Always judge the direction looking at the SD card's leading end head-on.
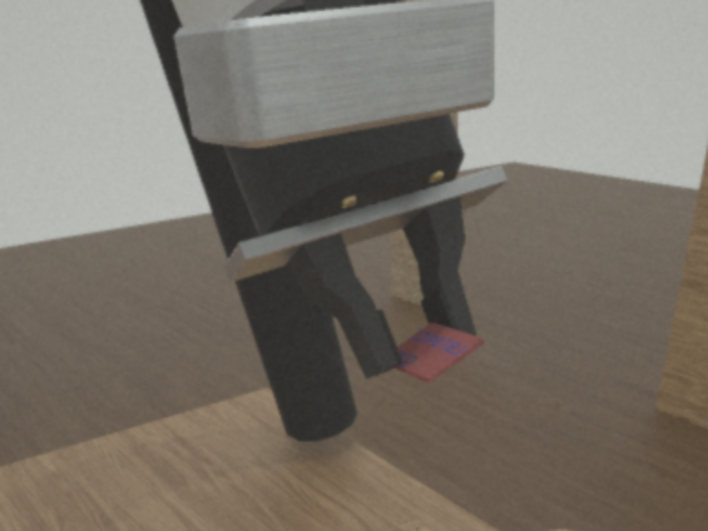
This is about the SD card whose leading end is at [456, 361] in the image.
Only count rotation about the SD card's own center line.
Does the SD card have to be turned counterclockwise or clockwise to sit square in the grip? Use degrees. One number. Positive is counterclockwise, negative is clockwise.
-16.0
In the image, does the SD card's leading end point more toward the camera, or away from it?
Toward
